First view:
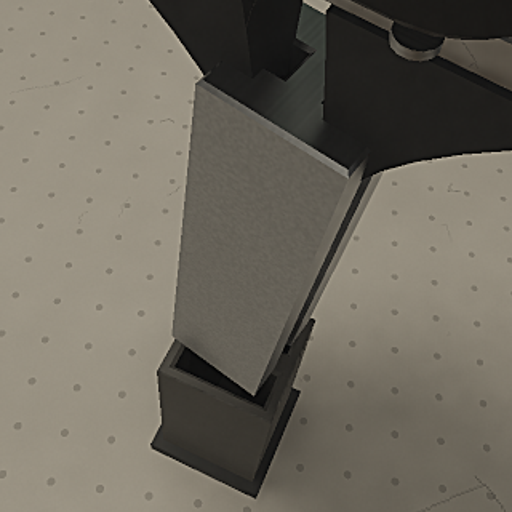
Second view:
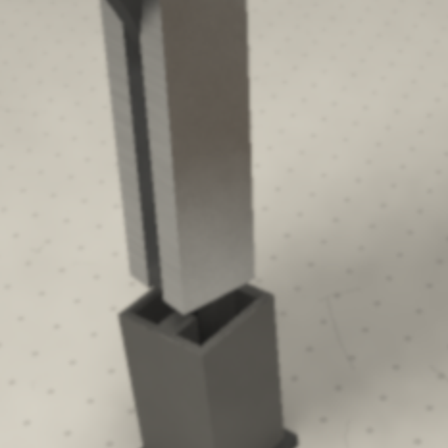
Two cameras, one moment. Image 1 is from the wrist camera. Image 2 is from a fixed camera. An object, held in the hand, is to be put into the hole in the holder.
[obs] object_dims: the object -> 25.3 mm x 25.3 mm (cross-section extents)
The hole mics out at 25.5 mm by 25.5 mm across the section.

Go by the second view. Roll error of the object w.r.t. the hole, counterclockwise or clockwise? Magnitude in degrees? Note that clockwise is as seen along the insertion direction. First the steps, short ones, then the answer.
Across its lower end, its midline runs from (158, 295) to (225, 262)
Matched to the hole, that would run from (163, 298) to (219, 259)
So it's rolled about 11° clockwise
So: clockwise, 11 degrees

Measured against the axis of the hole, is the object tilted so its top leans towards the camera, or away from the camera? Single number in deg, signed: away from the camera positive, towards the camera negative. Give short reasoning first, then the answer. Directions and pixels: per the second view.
Lower end at (192, 278)
50 mm back along its center line: (181, 117)
If it were straight, that would be at (172, 122)
The difference has a component of 4.2 px away from the camera
At about 1.91 px/mm, that's 4.2 / 1.91 = 2.2 mm
Its top leans asin(2.2 / 50) = 3° that way, so its lower end points towards the camera
So: 3

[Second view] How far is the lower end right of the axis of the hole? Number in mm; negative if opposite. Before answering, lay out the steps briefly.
Lower end at (192, 278), hole at (196, 303)
Gap along the axis ≈ 8.9 mm
Pushed straight in, it lands at (195, 303)
Its miss has a component of 0.3 px left
Scale that way ≈ 3.47 px/mm
Offset = 0.3 / 3.47 = 0.1 mm
So: -0.1

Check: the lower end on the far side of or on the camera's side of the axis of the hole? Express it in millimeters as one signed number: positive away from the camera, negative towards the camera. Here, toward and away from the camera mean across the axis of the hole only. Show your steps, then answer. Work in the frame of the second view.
The second view: lower end at (192, 278), hole at (196, 303)
The first view: lower end at (241, 329), hole at (238, 344)
Let g be the gap along the axis, d the offset away from the second view's camera, and s the offset to the right in the second view
s ≈ -0.1 mm
In the second view it looks 7.0 mm out along the axis: 0.78 g + 0.62 d = 7.0
In the first view it looks 0.0 mm across the axis (right is positive): 0.87 d + 0.49 s = 0.0
Solving: g = 8.9 mm, d = 0.1 mm
So: 0.1

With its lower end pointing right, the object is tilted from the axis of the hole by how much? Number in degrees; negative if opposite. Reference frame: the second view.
-3

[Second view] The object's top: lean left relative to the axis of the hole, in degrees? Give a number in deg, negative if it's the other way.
-3
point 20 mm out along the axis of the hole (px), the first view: (244, 309)
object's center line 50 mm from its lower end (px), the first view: (273, 224)
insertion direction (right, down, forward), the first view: [-0.07, 0.55, 0.83]
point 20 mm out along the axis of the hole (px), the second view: (188, 246)
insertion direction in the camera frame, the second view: [0.07, 0.79, 0.61]
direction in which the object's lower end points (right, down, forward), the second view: [0.03, 0.82, 0.57]
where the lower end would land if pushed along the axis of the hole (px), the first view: (239, 343)

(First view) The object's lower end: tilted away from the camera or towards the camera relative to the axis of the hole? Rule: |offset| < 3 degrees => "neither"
neither
